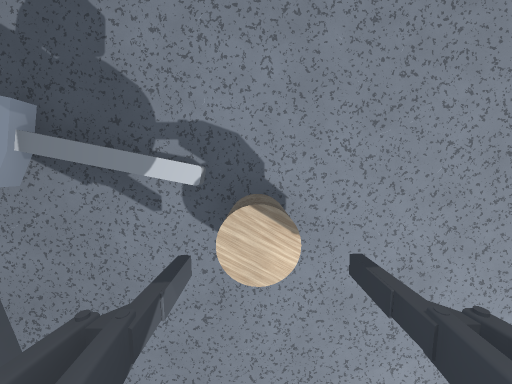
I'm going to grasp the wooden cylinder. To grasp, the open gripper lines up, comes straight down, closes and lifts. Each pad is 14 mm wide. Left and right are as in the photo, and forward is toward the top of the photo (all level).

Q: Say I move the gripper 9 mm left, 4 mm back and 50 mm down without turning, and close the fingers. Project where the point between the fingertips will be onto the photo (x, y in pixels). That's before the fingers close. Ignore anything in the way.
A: (256, 243)

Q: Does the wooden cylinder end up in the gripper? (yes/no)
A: yes
